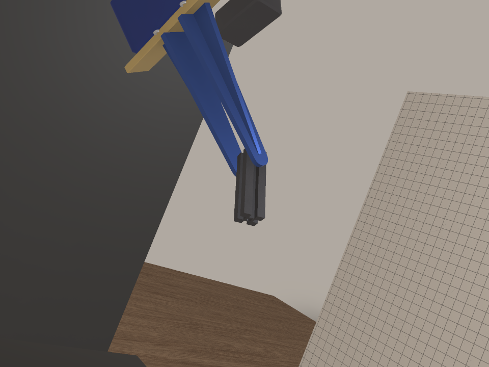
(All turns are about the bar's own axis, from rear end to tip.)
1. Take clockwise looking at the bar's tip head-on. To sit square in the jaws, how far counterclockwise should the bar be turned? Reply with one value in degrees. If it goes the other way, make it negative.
-13
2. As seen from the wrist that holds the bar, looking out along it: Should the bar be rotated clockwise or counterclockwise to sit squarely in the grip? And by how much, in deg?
13° counterclockwise
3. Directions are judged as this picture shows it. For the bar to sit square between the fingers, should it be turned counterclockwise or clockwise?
clockwise
